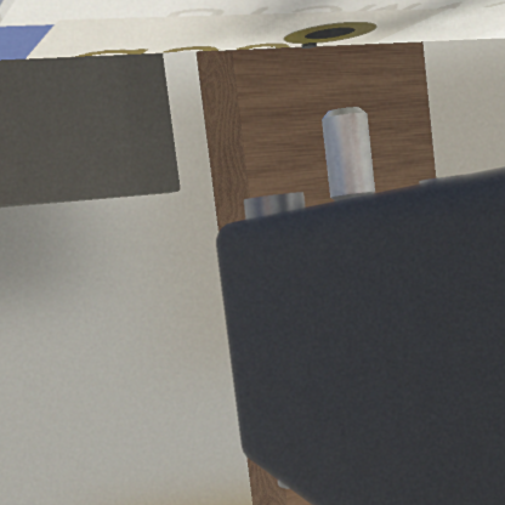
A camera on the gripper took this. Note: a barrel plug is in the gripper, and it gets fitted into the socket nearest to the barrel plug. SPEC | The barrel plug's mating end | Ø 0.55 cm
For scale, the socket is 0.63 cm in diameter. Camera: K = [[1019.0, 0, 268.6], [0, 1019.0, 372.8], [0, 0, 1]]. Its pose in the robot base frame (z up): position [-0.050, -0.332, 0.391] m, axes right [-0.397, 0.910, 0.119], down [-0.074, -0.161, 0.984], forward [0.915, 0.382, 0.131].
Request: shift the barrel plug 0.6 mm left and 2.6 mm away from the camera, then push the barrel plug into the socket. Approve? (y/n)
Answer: Yes. It's already straight, so go ahead.

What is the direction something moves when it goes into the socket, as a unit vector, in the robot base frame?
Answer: [0.00, 0.00, -1.00]

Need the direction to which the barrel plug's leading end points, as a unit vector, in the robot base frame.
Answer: [0.00, 0.00, -1.00]

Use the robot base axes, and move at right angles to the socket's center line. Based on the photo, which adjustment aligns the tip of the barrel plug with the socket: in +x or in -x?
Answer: +x

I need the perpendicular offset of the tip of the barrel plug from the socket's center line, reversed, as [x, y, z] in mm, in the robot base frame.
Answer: [2.6, 0.7, 0.0]

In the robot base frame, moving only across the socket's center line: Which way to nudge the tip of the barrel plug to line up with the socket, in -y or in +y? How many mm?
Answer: 0.7 mm +y
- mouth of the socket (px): [329, 33]
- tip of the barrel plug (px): [343, 109]
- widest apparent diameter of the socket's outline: 51 px
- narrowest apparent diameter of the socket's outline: 10 px
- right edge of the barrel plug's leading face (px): [359, 107]
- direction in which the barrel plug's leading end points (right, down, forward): [-0.12, -0.98, -0.13]
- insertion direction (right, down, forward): [-0.12, -0.98, -0.13]

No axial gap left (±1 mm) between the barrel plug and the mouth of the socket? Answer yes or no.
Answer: no
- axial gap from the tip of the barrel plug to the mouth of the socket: 9.6 mm
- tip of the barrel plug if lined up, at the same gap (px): [338, 112]
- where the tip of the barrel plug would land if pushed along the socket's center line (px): [334, 28]
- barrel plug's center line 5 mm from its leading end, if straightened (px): [348, 151]
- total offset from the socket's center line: 2.7 mm
